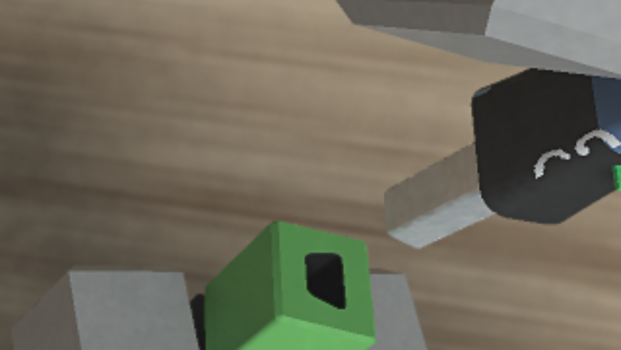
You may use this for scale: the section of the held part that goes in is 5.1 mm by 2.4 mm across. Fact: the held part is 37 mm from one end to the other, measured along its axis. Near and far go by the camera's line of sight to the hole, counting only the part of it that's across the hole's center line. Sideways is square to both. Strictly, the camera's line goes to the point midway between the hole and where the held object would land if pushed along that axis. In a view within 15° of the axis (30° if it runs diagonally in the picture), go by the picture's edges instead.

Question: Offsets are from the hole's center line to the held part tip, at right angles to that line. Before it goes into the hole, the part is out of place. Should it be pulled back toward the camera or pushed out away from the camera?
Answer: Pushed out
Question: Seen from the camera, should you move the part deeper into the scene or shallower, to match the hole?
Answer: Deeper
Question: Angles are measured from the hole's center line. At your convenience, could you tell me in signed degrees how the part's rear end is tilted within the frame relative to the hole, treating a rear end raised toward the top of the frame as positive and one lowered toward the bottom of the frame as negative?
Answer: -11°
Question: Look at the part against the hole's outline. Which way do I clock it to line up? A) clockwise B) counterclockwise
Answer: A
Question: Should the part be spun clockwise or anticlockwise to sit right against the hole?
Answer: clockwise
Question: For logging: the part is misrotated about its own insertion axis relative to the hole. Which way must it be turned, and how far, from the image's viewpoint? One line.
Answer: clockwise 8 degrees
